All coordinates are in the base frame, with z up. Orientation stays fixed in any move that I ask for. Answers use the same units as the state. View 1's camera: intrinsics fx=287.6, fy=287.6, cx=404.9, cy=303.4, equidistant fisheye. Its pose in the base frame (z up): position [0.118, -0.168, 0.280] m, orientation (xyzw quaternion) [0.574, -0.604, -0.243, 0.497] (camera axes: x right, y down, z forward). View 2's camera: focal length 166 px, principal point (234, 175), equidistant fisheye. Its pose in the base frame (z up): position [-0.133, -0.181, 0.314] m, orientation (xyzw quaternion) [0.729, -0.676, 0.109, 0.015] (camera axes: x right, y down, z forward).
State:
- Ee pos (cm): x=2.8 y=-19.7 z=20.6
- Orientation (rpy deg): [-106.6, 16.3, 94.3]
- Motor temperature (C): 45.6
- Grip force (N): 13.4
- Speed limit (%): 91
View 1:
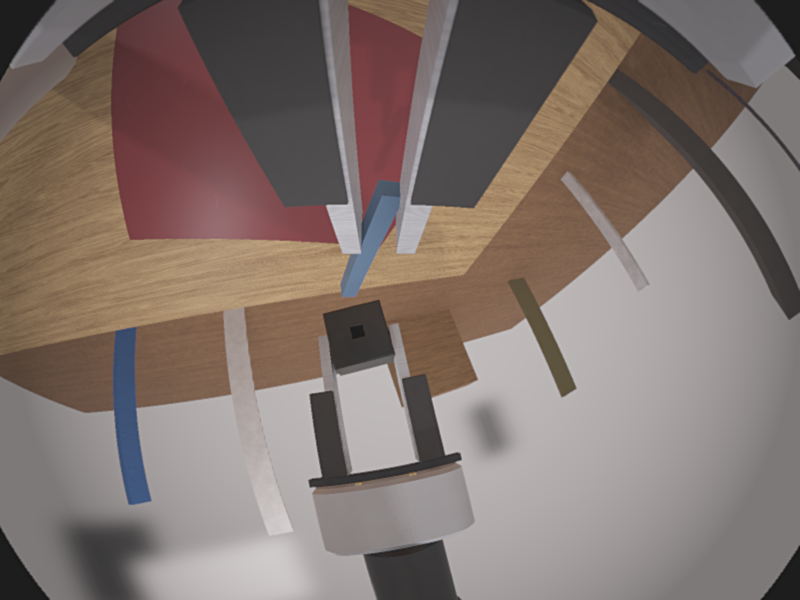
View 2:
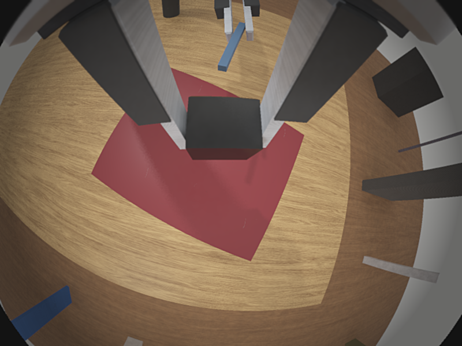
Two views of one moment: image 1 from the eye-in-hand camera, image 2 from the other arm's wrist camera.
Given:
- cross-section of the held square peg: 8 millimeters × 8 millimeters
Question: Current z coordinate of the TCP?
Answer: 20.6
